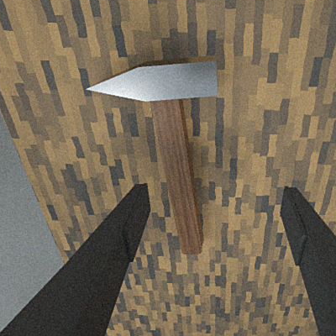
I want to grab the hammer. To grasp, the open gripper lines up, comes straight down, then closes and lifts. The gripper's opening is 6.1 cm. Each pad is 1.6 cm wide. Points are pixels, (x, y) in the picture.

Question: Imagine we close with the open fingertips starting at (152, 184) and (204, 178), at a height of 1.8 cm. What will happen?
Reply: It swings in the fingers, since they grip too far from its center of mass.
